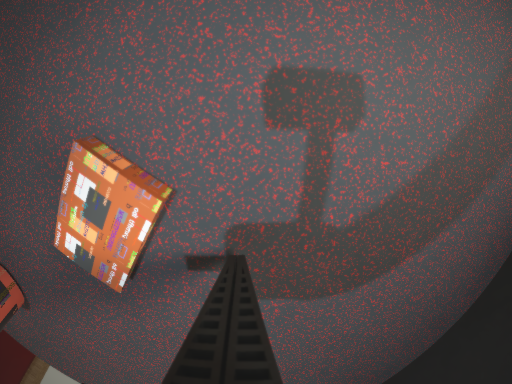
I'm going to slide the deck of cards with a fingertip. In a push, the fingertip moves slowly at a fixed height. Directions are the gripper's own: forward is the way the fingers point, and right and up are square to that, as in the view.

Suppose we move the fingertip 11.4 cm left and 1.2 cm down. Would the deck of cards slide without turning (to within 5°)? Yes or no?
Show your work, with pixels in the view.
The push goes from (237, 258) to (96, 264).
In the view, it goes mostly left.
The center of mass is at (101, 222).
The push's line passes below the center of mass.
Pushing left, below the center of mass, turns it clockwise.
Answer: No

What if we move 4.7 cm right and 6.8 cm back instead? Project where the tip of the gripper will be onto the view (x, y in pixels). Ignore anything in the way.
(340, 345)

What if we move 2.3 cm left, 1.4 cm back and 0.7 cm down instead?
(199, 281)

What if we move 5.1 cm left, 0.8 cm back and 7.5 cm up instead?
(131, 146)

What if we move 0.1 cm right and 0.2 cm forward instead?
(239, 256)
